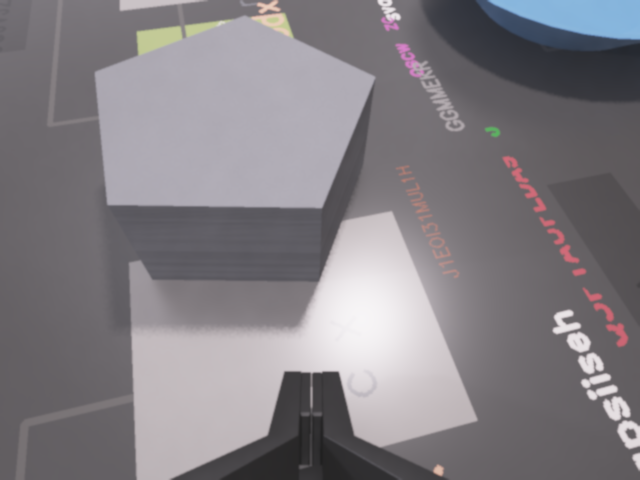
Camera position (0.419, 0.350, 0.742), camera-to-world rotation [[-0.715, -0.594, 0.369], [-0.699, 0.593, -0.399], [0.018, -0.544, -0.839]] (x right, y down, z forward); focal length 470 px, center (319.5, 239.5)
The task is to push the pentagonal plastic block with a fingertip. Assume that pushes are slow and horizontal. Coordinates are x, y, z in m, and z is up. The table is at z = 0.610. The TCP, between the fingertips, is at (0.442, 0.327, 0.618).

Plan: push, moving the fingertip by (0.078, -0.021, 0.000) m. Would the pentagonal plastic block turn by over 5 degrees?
Yes.
